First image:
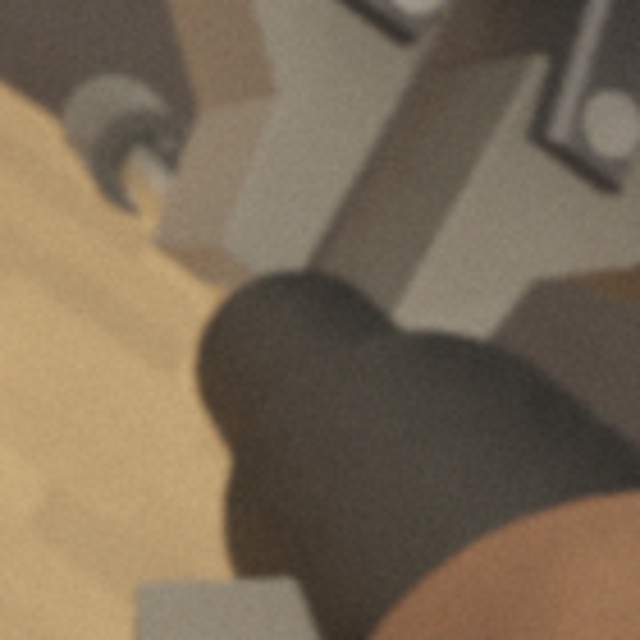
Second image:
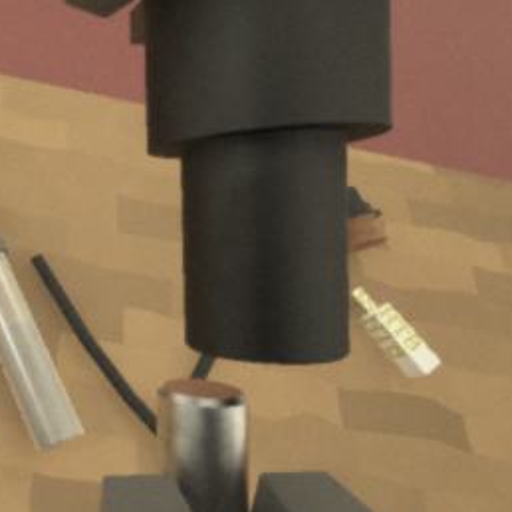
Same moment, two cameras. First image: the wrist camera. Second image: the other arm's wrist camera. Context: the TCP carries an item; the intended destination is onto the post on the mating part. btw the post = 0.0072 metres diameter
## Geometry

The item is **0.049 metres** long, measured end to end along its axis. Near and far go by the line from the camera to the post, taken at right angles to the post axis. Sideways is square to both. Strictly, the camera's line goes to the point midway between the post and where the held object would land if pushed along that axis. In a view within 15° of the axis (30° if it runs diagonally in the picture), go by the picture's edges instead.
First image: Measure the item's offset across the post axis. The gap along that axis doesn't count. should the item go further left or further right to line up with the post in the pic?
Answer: further right
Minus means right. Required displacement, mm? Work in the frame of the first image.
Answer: -4.1 mm
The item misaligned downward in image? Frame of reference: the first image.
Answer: No
